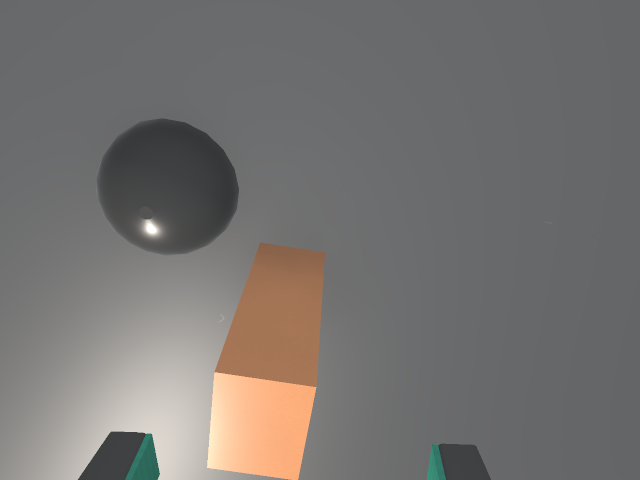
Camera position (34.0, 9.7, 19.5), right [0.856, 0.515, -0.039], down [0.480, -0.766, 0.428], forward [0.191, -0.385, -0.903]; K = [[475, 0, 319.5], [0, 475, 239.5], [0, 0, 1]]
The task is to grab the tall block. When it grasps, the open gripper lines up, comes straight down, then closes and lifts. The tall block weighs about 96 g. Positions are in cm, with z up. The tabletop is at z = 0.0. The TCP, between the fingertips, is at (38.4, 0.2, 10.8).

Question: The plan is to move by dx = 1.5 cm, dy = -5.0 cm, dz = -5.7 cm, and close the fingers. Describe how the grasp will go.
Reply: The fingers miss it, and close on air.

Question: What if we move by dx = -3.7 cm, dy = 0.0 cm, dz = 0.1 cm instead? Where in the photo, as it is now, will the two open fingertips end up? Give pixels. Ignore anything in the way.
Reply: (17, 399) and (306, 409)

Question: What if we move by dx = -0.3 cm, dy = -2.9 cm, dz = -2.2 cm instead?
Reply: (138, 445) and (356, 454)
